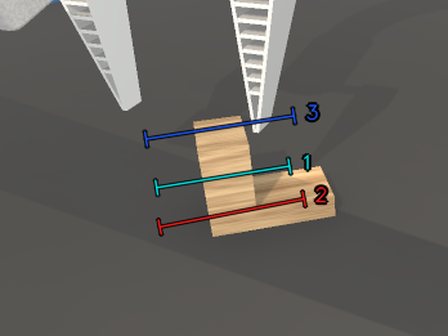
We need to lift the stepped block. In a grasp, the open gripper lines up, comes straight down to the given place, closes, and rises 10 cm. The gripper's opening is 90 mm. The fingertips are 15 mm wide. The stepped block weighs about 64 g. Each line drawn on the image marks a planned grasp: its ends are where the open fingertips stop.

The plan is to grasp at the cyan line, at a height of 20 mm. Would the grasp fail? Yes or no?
No
